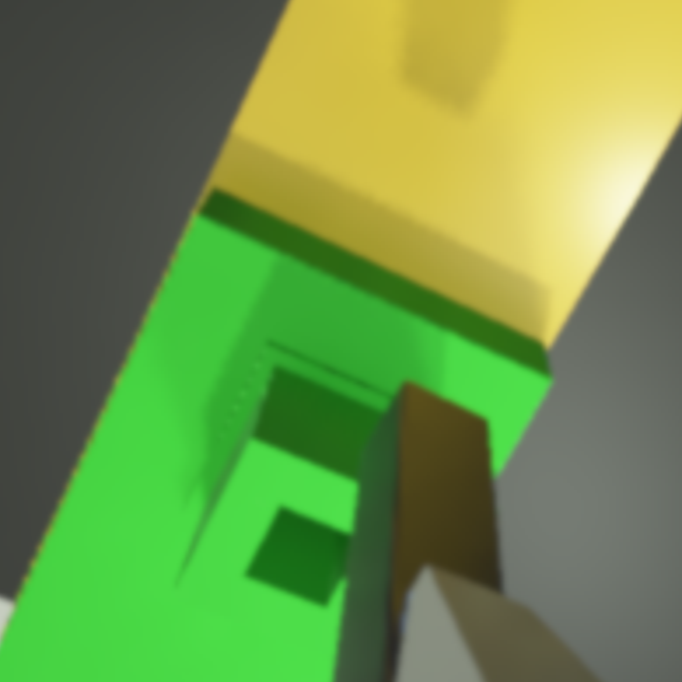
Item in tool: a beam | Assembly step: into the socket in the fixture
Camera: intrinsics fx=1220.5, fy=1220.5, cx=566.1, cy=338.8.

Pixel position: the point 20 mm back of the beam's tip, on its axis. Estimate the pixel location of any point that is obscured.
(422, 542)
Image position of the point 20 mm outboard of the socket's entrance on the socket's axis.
(282, 666)
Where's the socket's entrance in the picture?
(303, 557)
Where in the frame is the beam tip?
(425, 438)
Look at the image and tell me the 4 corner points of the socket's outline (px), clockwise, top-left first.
(279, 504), (365, 539), (326, 609), (242, 576)
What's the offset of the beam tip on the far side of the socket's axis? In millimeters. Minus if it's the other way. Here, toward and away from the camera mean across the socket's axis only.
-22.1
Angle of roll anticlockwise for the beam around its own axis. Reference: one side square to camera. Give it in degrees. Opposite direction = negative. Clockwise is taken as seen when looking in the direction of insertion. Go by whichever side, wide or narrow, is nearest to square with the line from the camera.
-27
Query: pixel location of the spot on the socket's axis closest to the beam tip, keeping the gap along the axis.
(293, 612)
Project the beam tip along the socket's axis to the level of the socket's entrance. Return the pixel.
(426, 394)
